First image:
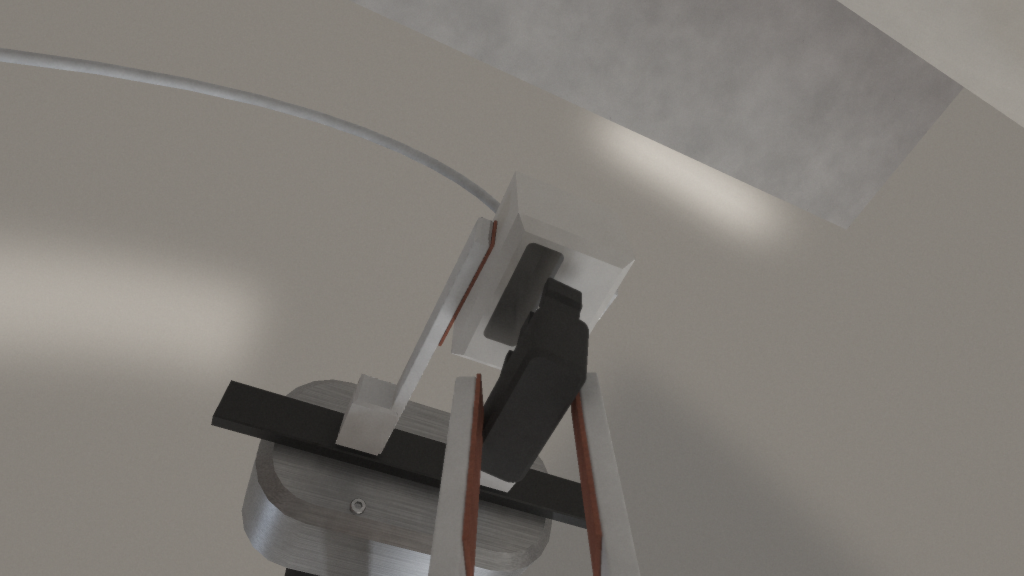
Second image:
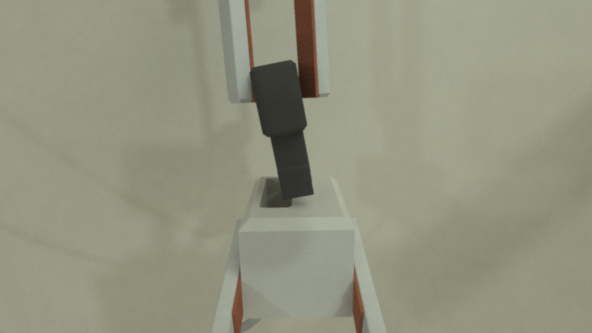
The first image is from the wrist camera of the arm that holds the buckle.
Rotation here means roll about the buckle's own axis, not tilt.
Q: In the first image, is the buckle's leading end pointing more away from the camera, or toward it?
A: Away
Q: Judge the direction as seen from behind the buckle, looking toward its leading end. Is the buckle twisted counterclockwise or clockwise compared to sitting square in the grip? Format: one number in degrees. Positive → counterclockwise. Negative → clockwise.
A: -26
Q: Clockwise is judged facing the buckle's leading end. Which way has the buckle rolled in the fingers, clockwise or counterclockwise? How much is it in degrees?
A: Counterclockwise, 26°
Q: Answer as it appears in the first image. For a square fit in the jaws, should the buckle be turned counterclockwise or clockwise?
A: Counterclockwise
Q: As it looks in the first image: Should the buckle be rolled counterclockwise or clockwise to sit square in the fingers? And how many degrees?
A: Counterclockwise, 26°
